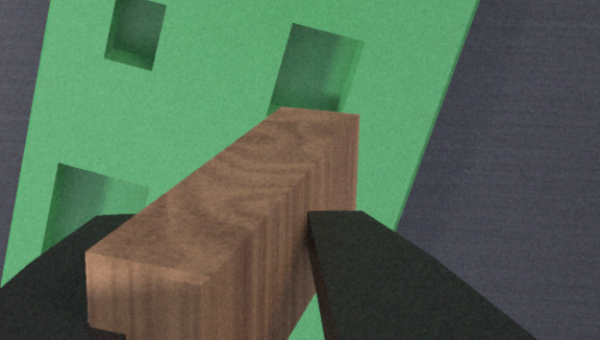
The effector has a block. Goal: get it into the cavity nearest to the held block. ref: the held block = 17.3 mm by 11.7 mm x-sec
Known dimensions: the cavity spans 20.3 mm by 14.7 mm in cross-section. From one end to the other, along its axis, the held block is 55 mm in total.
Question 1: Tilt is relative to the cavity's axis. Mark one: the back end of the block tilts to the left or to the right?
left
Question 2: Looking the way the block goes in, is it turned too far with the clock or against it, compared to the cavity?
Against it
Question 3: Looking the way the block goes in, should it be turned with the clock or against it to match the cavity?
With it
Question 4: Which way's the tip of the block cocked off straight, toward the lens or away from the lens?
Away
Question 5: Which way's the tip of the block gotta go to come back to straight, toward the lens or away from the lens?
Toward
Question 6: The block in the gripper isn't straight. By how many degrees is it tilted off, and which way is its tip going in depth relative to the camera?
7°, tip away from the camera
